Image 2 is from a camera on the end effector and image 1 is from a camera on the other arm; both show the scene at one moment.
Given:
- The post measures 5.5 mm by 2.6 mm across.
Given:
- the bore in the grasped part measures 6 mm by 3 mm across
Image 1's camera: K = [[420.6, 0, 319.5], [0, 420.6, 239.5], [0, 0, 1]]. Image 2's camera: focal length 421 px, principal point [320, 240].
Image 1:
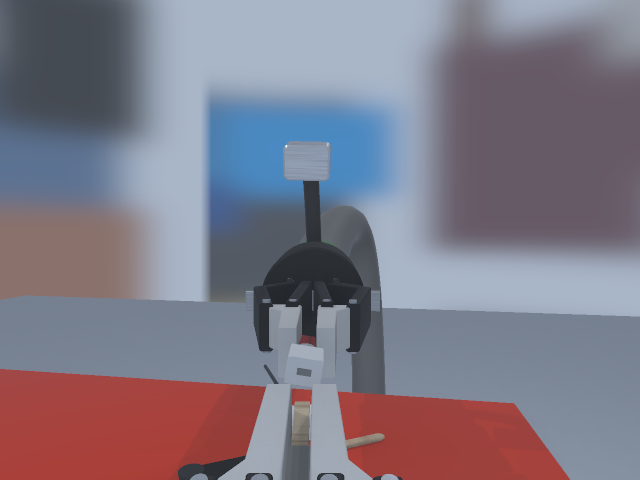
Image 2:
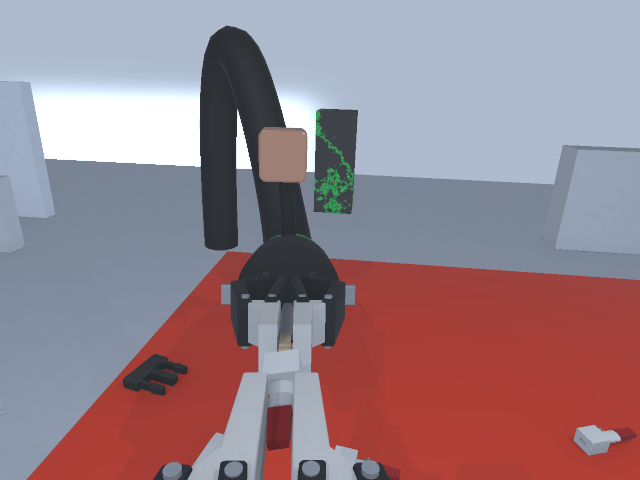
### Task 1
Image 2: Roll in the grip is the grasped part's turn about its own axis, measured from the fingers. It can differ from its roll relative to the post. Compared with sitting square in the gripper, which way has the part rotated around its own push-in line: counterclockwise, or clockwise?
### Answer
It has rotated counterclockwise, by 8.9 degrees.

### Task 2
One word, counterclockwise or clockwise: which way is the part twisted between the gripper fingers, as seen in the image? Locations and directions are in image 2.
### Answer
counterclockwise

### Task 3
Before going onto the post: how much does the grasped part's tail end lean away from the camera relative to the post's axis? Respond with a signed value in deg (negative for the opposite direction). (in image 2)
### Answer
+11.7

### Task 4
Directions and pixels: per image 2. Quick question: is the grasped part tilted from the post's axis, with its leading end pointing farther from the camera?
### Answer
no

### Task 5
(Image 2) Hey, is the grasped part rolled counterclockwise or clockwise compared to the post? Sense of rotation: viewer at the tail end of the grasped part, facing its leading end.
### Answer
counterclockwise

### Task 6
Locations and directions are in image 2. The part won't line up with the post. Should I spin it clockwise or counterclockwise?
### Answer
Spin it 8.9° clockwise.

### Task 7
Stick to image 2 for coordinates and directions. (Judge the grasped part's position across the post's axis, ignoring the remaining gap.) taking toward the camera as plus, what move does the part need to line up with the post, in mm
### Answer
-1.9 mm

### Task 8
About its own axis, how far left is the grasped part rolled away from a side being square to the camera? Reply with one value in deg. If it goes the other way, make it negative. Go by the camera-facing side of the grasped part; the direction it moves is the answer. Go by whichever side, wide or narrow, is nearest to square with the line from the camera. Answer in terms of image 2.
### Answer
+12.2
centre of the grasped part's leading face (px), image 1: [304, 372]
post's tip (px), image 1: [302, 404]
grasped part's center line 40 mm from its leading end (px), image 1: [307, 341]
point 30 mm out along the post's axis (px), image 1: [305, 360]
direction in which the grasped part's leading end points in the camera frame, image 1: [-0.01, 0.07, -1.00]
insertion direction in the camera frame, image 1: [0.00, 0.27, -0.96]
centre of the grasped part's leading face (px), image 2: [283, 363]
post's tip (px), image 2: [284, 352]
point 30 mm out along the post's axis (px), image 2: [282, 380]
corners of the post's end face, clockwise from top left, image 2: [278, 349], [290, 349], [290, 354], [278, 354]
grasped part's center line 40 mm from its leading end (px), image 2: [278, 433]
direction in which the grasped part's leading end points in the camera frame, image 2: [-0.04, -0.29, 0.95]
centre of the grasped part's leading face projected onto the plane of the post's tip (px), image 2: [284, 348]
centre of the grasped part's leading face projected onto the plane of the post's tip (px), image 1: [302, 400]

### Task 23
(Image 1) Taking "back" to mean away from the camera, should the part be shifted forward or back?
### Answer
back

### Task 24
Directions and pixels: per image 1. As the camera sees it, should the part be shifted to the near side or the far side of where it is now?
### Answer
the far side
